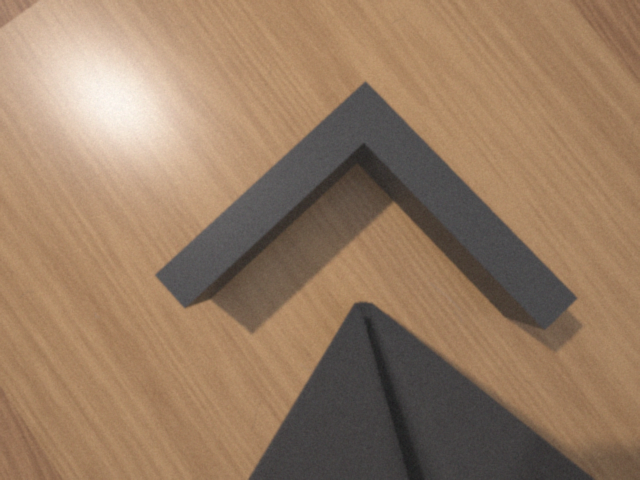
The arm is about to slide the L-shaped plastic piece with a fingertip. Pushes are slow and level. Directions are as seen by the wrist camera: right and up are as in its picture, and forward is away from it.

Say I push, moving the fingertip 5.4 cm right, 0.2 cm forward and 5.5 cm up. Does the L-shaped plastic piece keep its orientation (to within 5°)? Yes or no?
No

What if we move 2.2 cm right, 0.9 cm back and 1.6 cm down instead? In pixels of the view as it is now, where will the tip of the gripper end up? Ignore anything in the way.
(411, 355)

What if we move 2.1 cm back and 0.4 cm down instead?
(368, 338)
